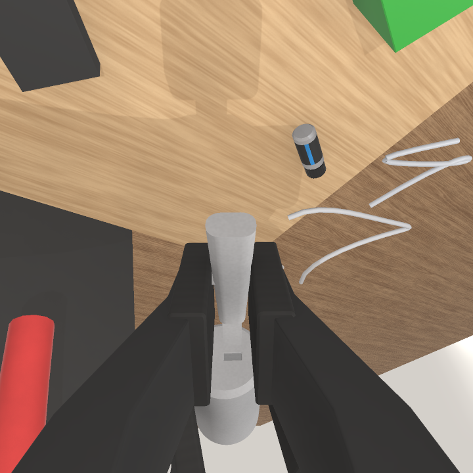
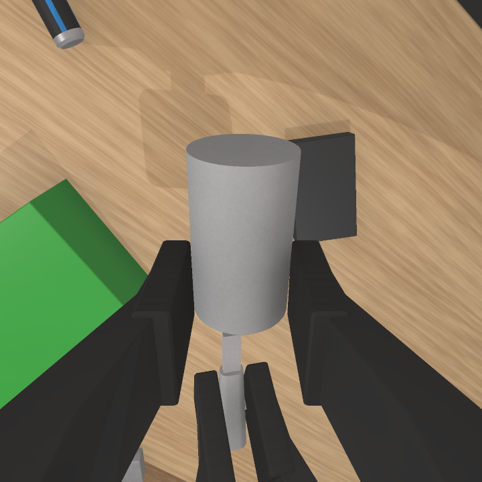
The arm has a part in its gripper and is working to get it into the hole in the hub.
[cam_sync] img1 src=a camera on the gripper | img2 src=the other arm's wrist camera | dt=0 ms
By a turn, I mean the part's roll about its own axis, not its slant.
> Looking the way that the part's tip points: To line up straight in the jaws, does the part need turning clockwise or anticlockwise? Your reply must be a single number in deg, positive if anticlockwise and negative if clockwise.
0

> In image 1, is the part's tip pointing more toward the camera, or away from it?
away
